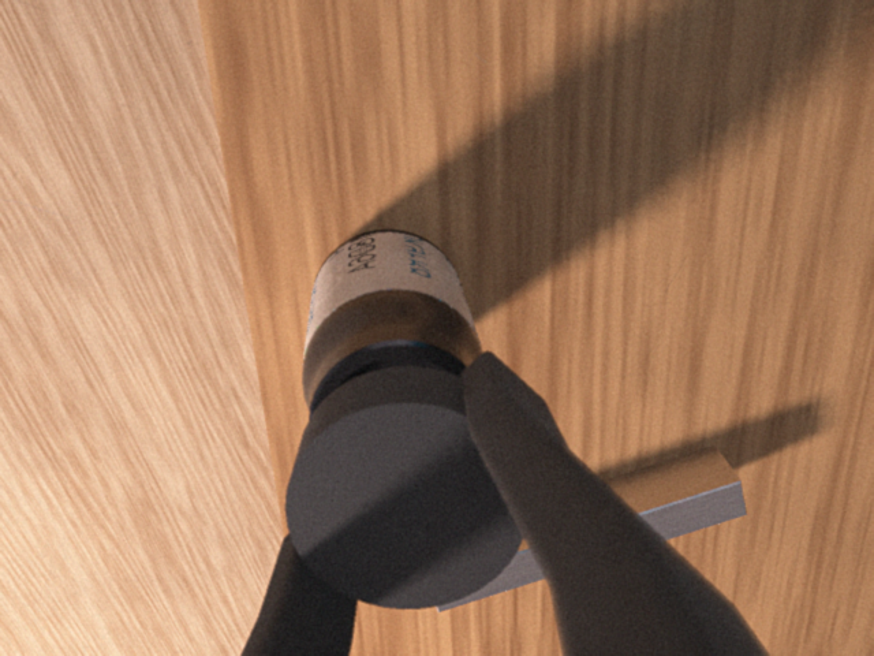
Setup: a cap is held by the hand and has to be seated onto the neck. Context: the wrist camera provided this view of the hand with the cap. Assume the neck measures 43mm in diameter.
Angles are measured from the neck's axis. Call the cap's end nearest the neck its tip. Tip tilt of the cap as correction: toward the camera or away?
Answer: As correction, the tip should be tilted 3° toward the camera.
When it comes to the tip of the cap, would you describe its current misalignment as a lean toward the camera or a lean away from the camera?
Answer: Away
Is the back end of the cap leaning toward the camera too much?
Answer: Yes
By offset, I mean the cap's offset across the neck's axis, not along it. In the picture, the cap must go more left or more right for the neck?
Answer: More left
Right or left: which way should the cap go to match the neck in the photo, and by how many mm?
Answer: Left, 1 mm
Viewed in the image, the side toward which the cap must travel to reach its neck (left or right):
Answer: Left
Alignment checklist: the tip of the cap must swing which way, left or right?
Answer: left
